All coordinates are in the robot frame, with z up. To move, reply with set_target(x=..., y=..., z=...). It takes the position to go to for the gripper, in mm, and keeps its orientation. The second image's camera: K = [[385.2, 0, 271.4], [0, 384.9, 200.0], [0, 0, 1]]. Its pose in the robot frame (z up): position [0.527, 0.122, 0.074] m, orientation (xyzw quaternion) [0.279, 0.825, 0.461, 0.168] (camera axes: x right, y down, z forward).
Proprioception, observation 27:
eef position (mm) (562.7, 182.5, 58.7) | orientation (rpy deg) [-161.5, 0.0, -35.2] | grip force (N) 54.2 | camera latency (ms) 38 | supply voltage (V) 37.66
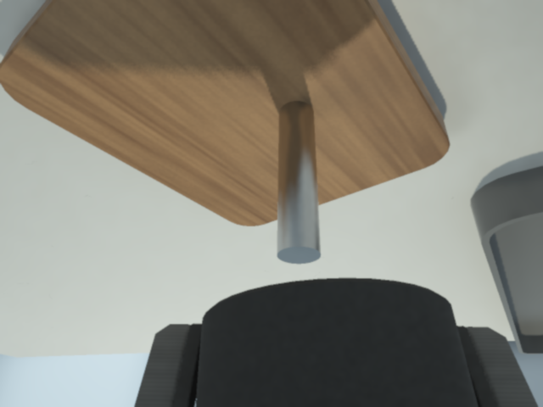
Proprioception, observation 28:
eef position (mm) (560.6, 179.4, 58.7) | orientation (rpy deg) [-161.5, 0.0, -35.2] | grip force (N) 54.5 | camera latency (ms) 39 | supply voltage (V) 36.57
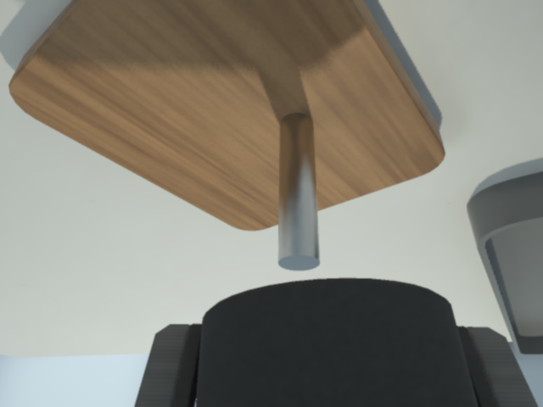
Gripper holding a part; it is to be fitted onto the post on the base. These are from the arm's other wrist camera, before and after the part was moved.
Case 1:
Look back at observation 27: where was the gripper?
(562.7, 182.5, 58.7)
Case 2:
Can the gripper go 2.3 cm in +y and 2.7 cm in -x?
set_target(x=533.6, y=202.4, z=58.7)
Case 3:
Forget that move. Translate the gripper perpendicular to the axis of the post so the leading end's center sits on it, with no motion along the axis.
set_target(x=567.1, y=182.1, z=58.7)
